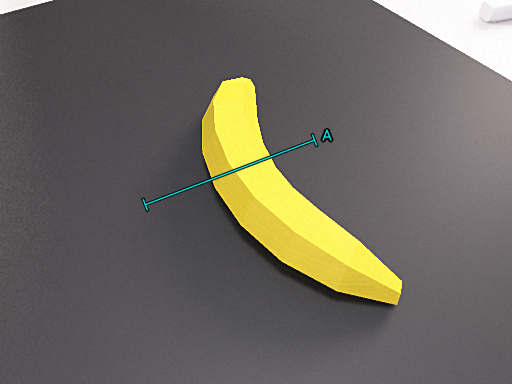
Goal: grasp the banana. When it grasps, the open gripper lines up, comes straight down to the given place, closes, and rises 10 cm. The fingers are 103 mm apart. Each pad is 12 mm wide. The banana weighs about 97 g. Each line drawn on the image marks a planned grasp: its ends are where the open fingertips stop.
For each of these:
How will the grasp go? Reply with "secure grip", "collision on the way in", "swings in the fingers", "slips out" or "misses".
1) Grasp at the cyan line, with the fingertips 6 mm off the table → secure grip
